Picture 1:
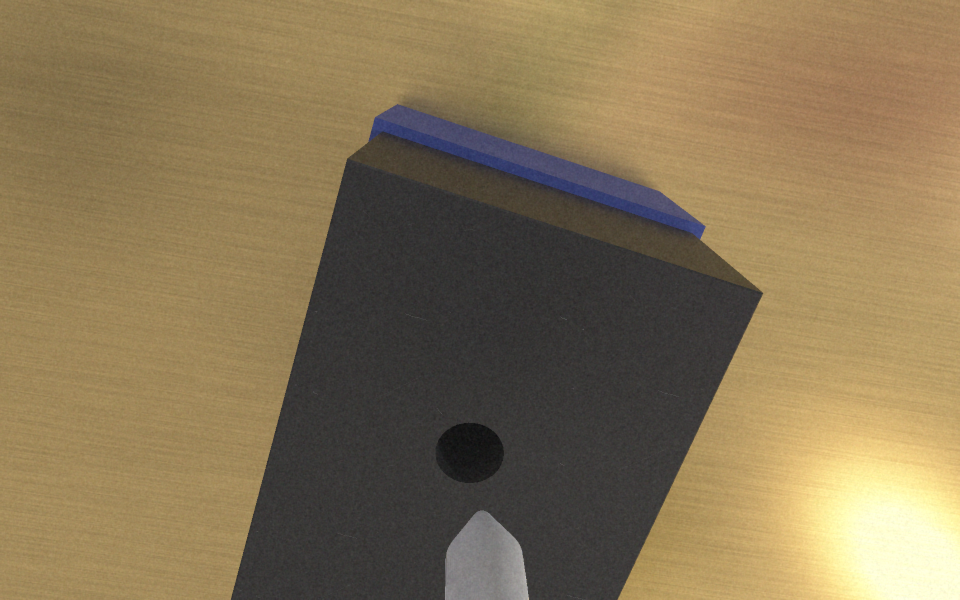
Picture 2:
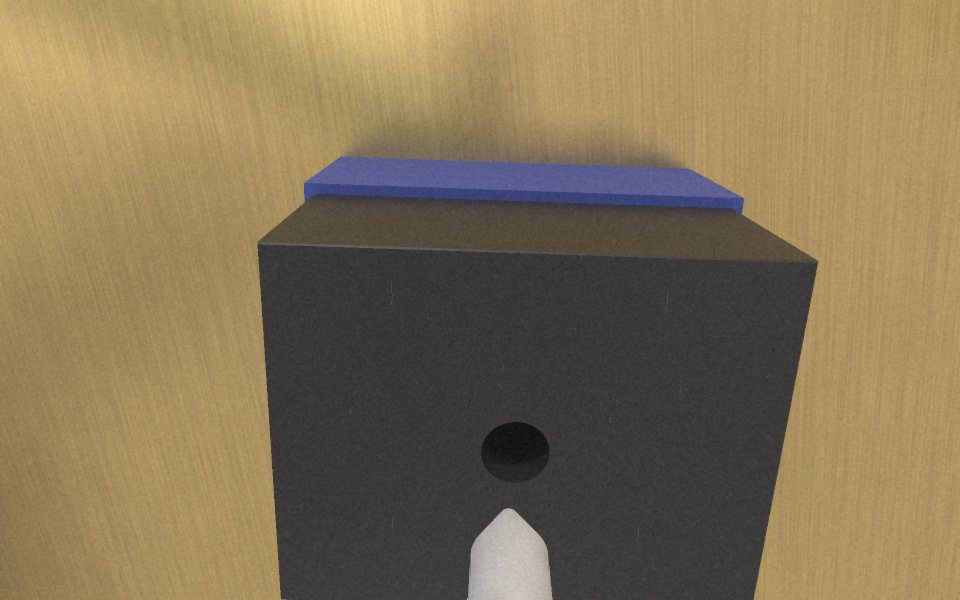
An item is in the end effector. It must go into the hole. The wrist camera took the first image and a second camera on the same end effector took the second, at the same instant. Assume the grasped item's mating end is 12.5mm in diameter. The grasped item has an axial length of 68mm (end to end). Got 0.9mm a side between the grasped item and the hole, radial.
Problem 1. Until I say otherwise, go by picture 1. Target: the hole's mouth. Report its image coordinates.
(469, 453)
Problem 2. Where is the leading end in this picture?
(481, 518)
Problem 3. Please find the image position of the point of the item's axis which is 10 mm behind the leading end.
(484, 554)
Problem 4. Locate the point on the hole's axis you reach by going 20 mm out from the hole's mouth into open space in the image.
(468, 510)
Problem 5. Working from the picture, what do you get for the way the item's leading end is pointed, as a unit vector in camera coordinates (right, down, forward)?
[-0.03, -0.30, 0.95]
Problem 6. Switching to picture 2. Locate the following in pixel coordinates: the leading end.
(508, 516)
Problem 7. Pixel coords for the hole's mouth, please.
(515, 452)
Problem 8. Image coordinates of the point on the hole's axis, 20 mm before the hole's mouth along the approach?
(520, 509)
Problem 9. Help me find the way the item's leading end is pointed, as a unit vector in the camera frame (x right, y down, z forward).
[0.03, -0.29, 0.96]
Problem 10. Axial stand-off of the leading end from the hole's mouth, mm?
25 mm
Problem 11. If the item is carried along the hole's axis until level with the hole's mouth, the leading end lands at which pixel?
(504, 444)
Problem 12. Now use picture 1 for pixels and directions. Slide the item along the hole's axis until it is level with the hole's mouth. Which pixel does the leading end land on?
(481, 446)
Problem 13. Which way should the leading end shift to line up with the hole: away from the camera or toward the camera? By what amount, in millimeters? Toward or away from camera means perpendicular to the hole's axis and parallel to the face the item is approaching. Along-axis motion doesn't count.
2 mm away
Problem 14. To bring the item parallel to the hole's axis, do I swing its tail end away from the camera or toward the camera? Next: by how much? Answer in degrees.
1° away
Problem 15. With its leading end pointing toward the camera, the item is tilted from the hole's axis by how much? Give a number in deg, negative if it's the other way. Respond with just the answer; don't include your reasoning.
-1
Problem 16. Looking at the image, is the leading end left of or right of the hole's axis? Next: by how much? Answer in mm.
3 mm right
